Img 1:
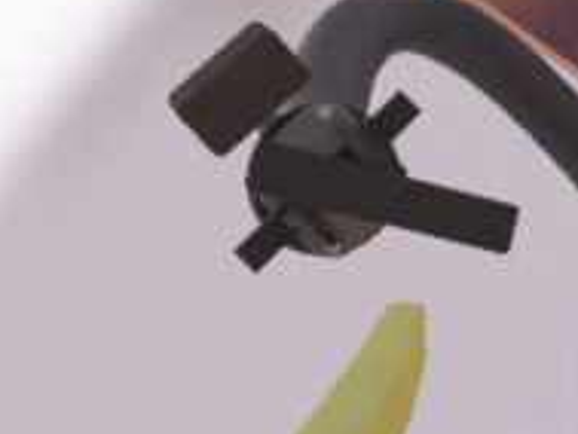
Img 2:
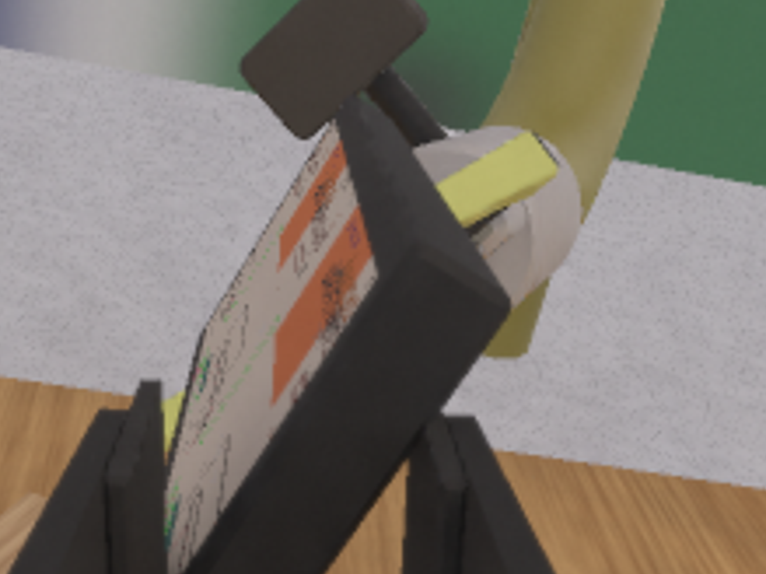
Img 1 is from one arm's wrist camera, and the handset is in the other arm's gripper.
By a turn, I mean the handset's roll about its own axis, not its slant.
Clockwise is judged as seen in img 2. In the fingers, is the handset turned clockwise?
yes

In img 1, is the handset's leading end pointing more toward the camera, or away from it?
toward
